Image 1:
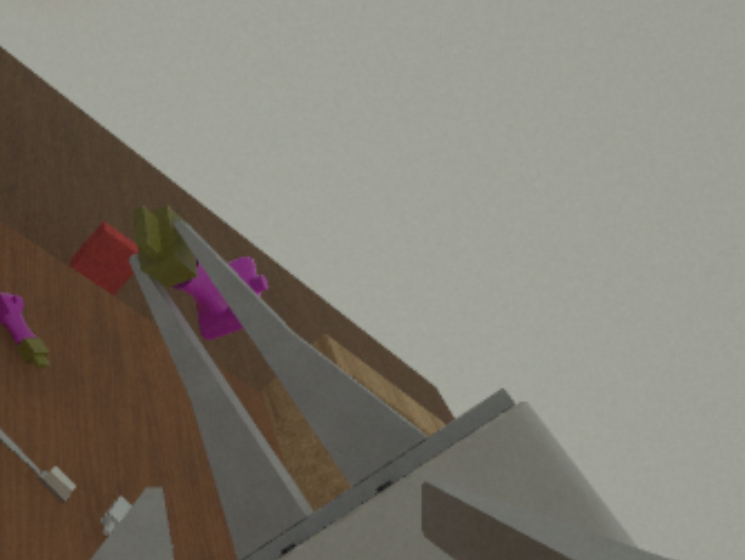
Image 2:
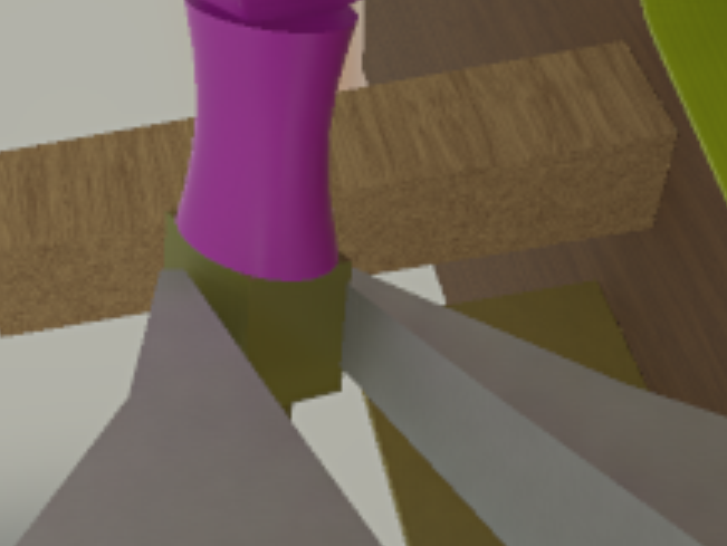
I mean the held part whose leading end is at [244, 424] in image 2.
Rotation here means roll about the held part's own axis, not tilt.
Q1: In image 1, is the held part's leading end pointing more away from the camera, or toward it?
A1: Toward
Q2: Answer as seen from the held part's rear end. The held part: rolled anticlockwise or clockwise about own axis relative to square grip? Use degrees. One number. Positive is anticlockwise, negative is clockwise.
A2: 20
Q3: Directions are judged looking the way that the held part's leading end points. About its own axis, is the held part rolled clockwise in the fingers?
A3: No
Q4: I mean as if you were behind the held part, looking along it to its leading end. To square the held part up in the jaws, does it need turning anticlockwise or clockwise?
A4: Clockwise
